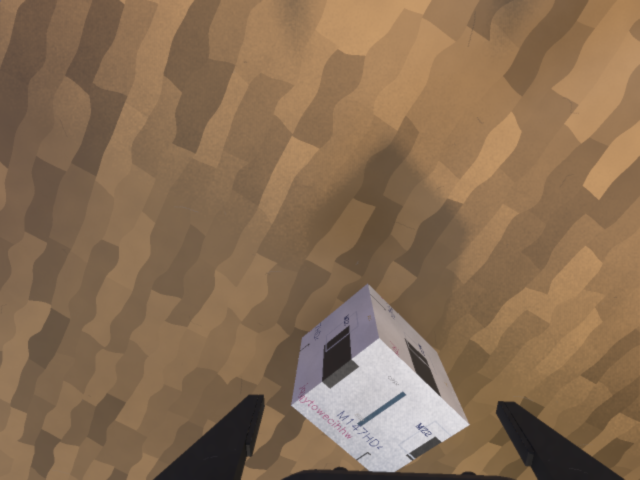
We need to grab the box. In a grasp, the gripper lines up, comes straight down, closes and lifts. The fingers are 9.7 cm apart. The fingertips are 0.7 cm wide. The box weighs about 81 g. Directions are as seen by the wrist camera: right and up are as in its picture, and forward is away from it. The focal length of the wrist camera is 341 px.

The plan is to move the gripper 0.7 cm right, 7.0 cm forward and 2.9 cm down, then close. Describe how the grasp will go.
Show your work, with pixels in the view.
Open fingertips: (294, 394) and (449, 398)
Their height above the table: 4.3 cm
Way in: a finger hits the box at (462, 428).
Answer: A finger hits the box on the way in.
